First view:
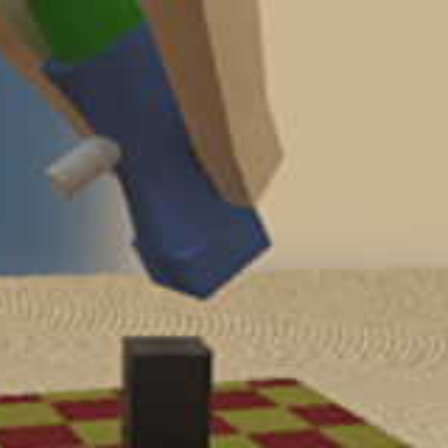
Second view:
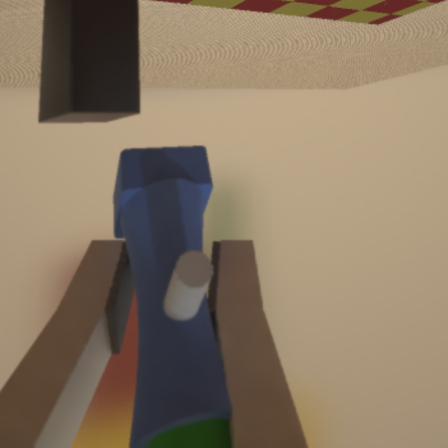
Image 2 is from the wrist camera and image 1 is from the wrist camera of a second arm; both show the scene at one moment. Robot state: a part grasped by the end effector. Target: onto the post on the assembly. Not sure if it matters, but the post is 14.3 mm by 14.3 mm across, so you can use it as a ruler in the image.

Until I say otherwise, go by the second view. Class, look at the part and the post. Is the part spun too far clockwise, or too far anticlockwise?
anticlockwise
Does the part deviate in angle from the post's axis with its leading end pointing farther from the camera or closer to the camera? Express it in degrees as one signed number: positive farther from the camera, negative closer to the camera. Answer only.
33
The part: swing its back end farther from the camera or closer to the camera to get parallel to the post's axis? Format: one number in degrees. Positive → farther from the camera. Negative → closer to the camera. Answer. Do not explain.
33
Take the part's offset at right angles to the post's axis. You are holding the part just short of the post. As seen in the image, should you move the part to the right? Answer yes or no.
No
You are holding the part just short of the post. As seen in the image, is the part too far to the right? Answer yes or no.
Yes
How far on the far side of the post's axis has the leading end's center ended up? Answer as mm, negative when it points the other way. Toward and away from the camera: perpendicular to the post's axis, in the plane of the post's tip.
22.6
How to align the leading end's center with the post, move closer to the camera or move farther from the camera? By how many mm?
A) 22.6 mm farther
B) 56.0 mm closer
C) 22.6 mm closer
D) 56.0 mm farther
C
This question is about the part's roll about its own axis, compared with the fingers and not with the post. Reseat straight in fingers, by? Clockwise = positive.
-15°
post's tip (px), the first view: [167, 344]
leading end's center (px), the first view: [211, 263]
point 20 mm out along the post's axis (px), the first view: [169, 230]
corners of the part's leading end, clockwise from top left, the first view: [149, 282], [217, 227], [275, 244], [204, 303]
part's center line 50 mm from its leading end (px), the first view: [95, 26]
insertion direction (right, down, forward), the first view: [-0.05, 0.95, 0.31]
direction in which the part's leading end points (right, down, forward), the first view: [0.37, 0.71, 0.61]
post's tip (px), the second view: [89, 118]
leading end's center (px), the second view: [158, 171]
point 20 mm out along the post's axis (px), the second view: [87, 233]
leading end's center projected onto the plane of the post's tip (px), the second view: [157, 124]
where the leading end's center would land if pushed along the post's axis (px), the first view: [209, 317]
